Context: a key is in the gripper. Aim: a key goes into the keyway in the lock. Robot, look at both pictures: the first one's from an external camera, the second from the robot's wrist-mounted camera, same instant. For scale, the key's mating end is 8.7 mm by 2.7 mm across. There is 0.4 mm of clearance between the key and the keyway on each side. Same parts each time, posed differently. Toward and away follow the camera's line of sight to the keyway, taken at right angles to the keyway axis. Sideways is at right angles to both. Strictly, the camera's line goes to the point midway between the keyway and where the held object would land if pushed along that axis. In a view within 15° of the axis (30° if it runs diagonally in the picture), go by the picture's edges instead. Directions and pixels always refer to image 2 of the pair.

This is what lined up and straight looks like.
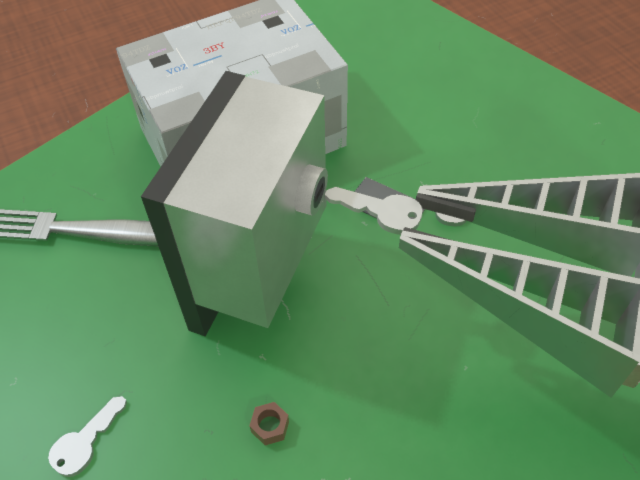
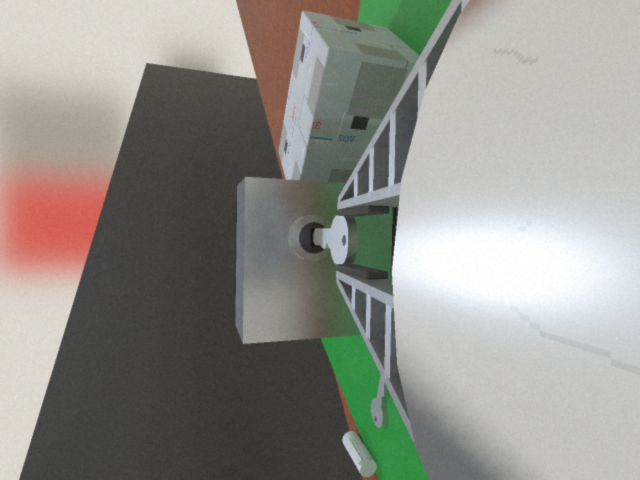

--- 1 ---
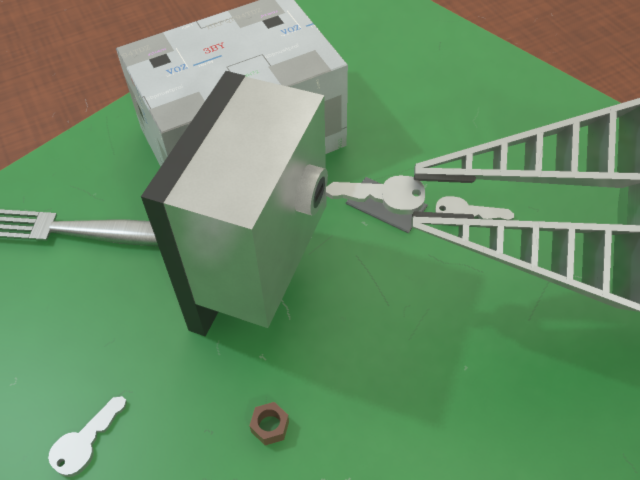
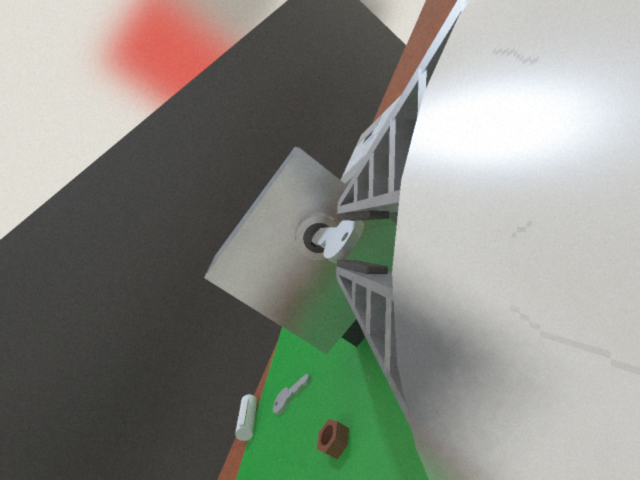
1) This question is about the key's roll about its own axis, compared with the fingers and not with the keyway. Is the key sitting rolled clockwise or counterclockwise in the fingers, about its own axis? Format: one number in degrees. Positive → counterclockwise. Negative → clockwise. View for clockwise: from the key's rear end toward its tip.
-31.5
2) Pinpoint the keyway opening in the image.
(318, 238)
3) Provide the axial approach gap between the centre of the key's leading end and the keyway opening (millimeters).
3.2 mm

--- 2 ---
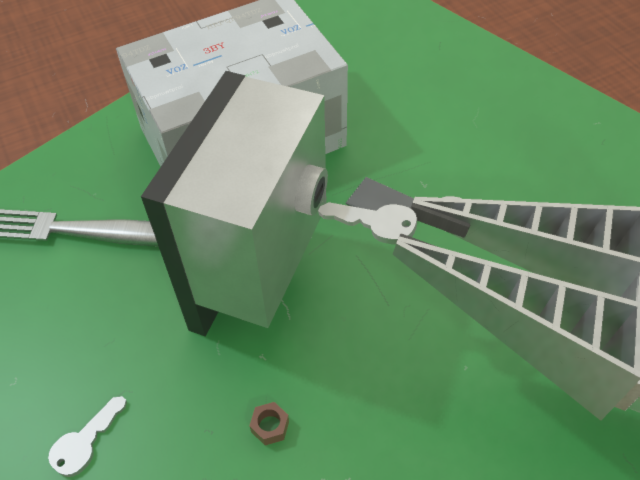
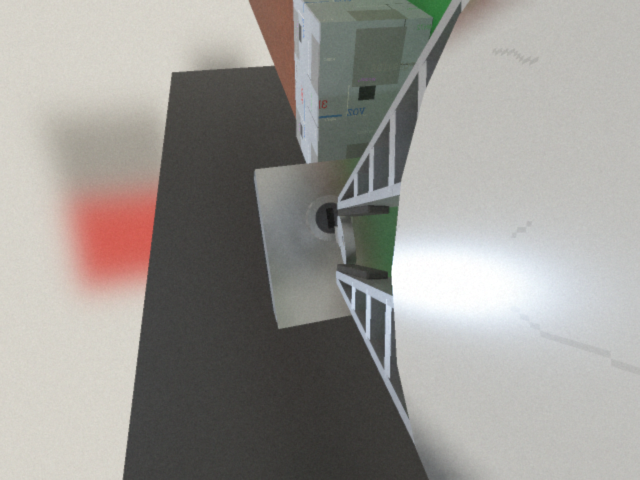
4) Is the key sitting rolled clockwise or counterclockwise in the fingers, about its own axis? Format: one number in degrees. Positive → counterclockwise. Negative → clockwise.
8.8
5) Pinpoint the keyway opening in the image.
(330, 218)
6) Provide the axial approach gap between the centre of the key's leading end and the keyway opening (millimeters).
3.3 mm

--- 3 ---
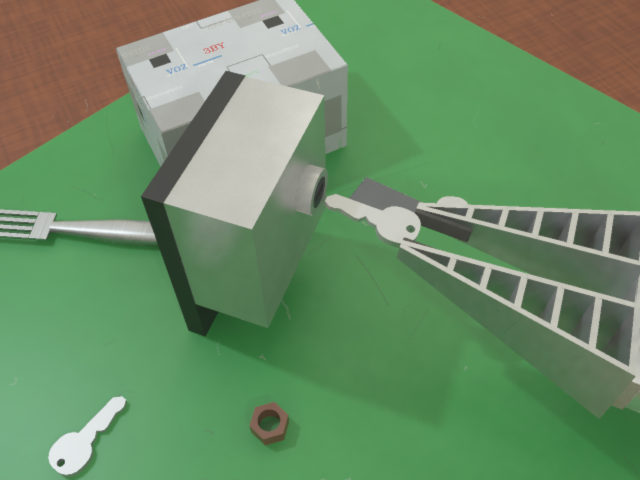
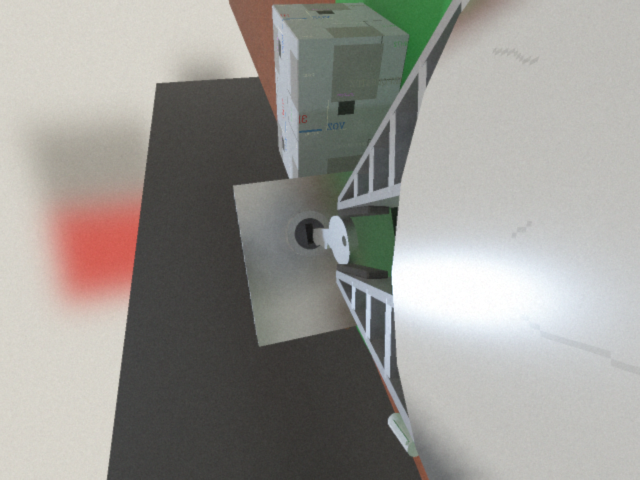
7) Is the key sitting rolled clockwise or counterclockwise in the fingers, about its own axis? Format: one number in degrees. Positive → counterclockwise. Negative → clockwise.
10.6
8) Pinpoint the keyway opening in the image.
(310, 233)
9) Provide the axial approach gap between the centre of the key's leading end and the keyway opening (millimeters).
3.9 mm

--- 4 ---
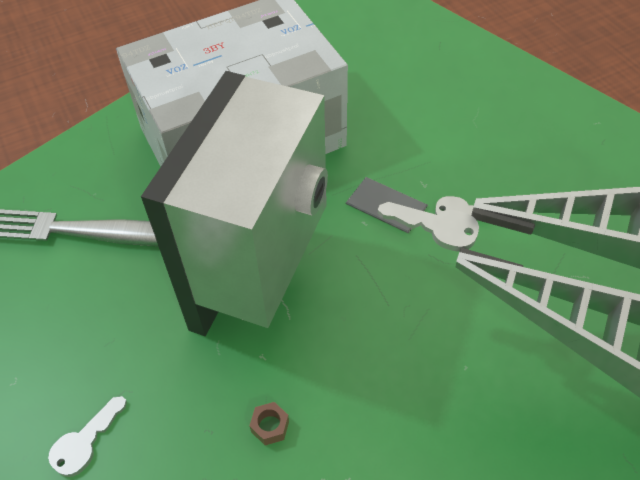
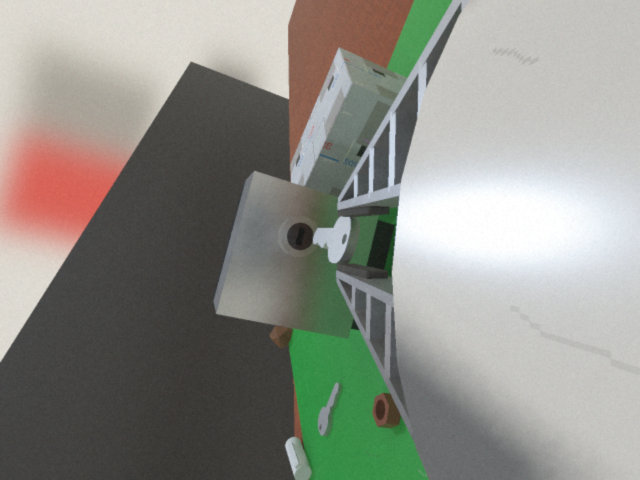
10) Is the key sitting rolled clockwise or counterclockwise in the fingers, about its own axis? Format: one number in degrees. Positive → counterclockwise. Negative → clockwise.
-13.9
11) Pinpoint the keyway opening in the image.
(300, 236)
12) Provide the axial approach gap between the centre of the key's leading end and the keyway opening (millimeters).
27.7 mm

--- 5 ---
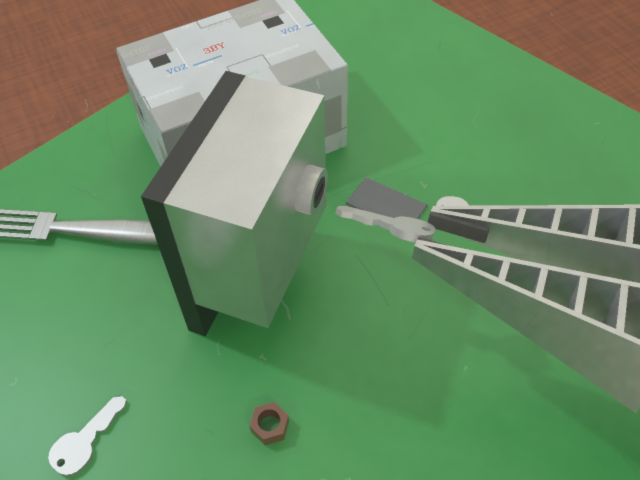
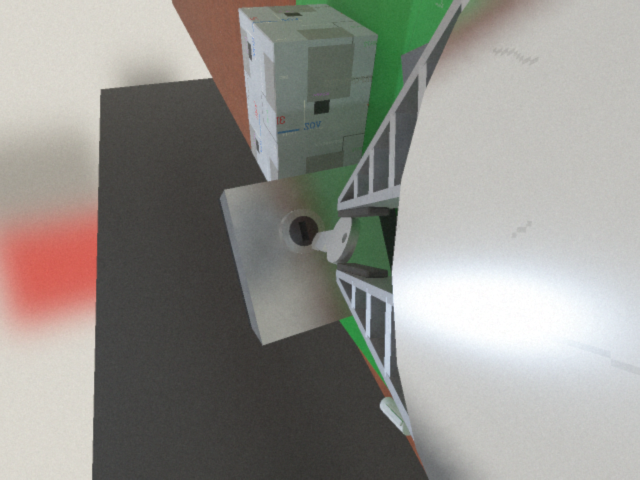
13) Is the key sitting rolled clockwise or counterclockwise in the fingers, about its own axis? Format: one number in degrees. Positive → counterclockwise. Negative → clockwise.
-18.2
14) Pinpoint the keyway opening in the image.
(304, 231)
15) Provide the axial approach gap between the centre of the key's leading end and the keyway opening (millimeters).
10.5 mm
